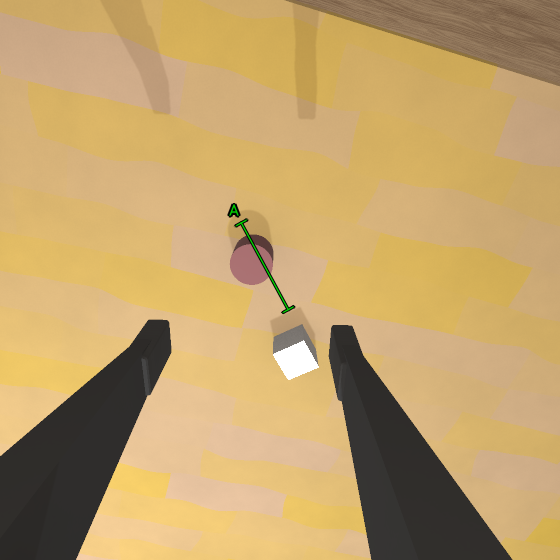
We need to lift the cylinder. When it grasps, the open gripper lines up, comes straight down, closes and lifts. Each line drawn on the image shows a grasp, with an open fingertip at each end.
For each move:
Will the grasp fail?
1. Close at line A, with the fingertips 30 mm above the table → Yes.
